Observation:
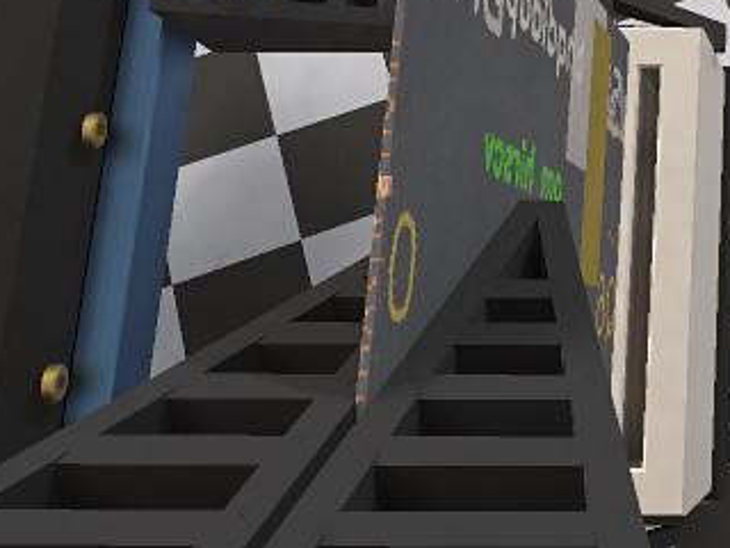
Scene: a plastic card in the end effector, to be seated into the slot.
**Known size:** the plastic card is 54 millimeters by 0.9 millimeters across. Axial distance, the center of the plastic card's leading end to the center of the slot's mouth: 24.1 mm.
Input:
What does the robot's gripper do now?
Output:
It's lined up and straight, so guide it straight in.
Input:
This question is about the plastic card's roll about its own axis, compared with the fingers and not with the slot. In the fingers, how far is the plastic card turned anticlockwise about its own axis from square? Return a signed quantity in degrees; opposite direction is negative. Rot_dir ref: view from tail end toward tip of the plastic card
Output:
0.0
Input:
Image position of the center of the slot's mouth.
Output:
(640, 260)
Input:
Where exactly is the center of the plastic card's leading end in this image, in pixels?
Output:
(615, 252)
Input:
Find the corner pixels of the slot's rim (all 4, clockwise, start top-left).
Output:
(639, 67), (660, 67), (641, 468), (619, 468)
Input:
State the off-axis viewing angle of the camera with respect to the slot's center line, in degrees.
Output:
9.4
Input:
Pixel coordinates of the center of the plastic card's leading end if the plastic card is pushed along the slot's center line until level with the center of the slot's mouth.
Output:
(643, 263)
